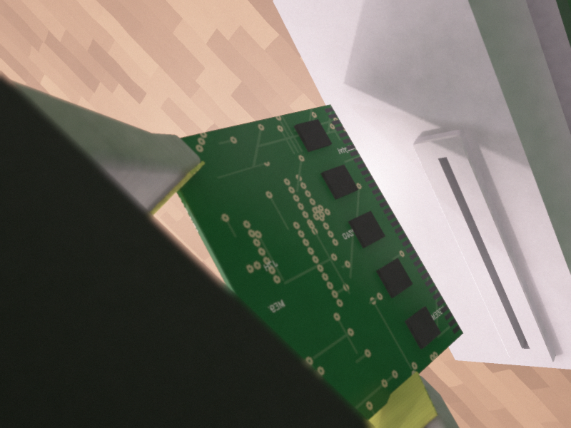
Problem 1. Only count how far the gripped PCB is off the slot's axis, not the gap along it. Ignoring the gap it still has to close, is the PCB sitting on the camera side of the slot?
Yes
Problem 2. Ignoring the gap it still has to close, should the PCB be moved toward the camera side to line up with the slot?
No
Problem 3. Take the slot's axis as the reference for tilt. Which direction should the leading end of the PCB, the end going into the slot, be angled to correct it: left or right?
left
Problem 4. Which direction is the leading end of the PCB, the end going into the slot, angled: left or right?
right
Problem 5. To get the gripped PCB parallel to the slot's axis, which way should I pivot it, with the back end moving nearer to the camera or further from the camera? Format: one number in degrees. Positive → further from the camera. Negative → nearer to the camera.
+16
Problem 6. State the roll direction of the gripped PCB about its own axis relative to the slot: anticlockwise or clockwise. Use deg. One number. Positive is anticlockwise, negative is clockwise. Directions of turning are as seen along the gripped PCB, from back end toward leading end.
+21
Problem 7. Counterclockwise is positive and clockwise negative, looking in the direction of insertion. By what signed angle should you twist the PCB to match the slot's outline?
-21°
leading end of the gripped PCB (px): (393, 216)
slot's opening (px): (487, 260)
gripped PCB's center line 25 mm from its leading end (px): (340, 243)
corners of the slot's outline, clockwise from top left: (438, 160), (447, 158), (529, 347), (521, 347)
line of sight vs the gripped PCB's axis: 35 degrees
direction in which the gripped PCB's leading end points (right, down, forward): [0.64, -0.26, 0.72]
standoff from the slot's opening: 14.6 mm
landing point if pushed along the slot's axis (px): (413, 186)
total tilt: 22 degrees
